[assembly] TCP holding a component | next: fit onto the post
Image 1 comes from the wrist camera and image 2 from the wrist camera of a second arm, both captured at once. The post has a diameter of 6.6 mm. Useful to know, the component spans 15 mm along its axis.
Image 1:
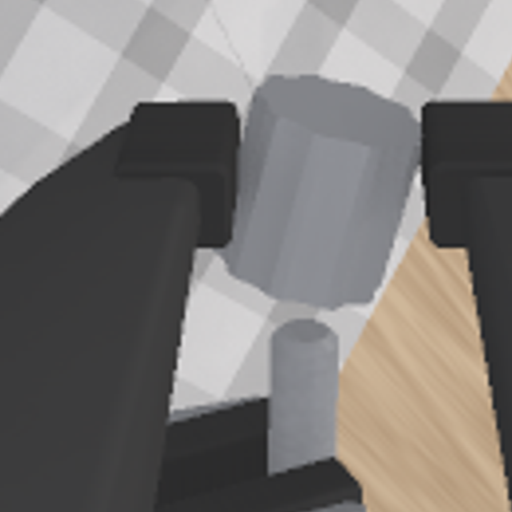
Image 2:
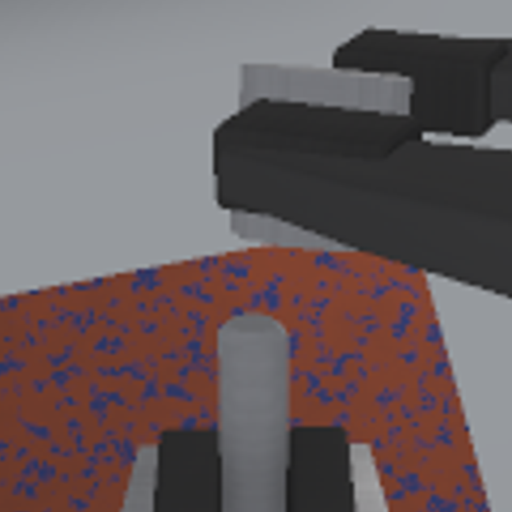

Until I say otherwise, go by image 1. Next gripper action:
Swing the component's tail end 13.5° left, pivoting on its leading end. Move the component 1 mm right and 7 mm to the far side. Then slide it straight on.
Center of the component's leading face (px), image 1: [297, 266]
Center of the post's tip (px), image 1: [305, 330]
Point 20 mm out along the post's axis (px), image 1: [309, 134]
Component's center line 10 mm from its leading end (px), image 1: [326, 165]
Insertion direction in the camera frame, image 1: [-0.02, 0.92, 0.38]
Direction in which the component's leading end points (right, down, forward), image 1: [-0.26, 0.90, 0.36]
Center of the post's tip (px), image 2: [252, 323]
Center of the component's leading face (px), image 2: [313, 238]
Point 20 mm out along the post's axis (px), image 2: [249, 123]
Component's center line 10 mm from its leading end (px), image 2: [322, 129]
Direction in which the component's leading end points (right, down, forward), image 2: [-0.06, 0.97, 0.24]
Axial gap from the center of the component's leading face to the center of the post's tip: 10 mm
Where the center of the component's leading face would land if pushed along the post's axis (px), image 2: [313, 338]
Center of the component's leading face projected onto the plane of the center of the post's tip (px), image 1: [295, 365]
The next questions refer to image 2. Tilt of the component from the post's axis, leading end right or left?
Left
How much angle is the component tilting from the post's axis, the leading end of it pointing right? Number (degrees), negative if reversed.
-5.0
